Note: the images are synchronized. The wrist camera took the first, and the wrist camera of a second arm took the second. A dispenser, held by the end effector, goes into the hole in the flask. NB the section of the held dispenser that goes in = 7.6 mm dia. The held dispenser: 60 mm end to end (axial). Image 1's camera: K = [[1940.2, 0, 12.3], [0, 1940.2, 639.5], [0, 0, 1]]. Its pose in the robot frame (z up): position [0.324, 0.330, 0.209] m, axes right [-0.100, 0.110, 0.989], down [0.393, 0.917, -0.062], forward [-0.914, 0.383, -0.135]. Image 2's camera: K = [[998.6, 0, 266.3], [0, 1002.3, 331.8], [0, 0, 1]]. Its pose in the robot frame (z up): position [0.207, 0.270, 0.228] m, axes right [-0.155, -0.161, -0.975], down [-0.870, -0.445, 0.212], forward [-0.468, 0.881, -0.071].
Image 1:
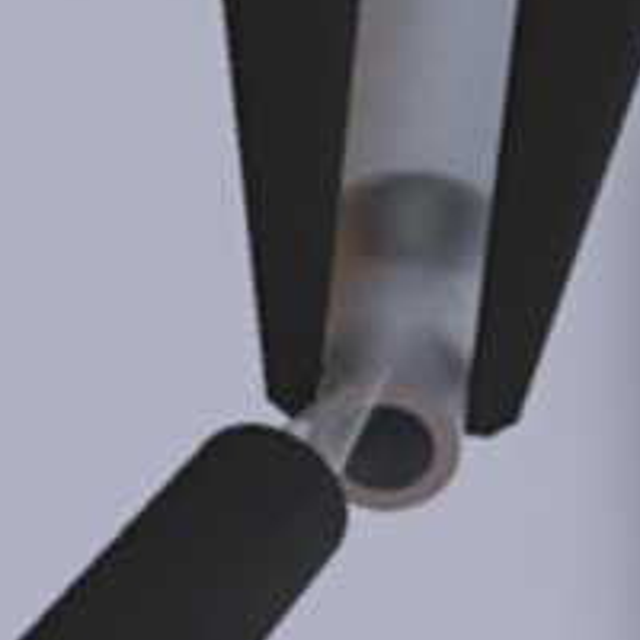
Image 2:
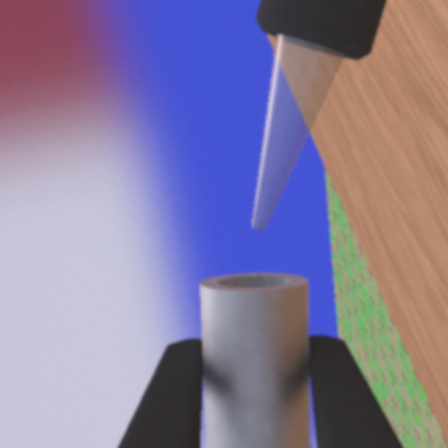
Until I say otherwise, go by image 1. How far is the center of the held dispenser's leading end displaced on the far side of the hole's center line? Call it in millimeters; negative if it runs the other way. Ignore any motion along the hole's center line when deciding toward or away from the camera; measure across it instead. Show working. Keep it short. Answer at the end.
Image 1: tip at [380, 369], hole at [383, 448]
Image 2: tip at [258, 228], hole at [254, 281]
Let g be the gap along the axis, d the offset away from image 1's camera, and s the offset to the right in image 1
s ≈ -1.4 mm
In image 1 it looks -6.4 mm out along the axis: 0.54 g + 0.84 d + 0.01 s = -6.4
In image 2 it looks 5.9 mm out along the axis: 0.99 g + 0.16 d + 0.01 s = 5.9
Solving: g = 8.0 mm, d = -12.8 mm
=> -12.8

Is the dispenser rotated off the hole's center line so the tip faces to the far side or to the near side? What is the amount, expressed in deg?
1 deg to the near side

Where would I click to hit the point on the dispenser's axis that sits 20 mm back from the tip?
[277, 488]

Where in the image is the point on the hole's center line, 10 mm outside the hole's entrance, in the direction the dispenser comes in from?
[372, 511]

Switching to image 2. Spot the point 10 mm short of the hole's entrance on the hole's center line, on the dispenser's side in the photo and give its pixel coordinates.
[252, 202]

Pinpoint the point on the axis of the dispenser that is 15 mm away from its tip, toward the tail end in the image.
[296, 96]

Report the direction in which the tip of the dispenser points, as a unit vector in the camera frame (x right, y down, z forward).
[-0.28, 0.94, 0.21]

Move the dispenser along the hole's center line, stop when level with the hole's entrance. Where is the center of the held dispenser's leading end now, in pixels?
[259, 300]

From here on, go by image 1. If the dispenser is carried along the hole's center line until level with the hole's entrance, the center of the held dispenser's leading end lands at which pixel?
[388, 321]
